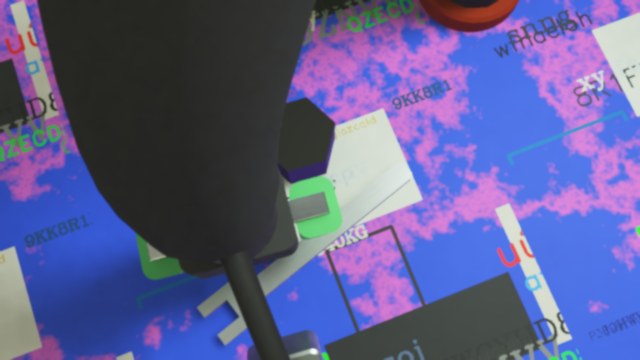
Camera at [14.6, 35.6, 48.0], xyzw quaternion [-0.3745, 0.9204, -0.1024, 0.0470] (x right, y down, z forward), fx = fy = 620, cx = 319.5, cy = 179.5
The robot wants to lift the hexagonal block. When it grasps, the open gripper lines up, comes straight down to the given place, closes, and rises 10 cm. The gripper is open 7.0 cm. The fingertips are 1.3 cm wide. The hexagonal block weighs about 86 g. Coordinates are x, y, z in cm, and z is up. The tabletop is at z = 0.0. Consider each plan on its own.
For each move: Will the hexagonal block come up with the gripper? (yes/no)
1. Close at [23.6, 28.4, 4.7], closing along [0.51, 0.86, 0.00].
no
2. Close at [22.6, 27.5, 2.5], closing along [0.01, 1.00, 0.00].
no
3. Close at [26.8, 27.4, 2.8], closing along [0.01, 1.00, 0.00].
yes
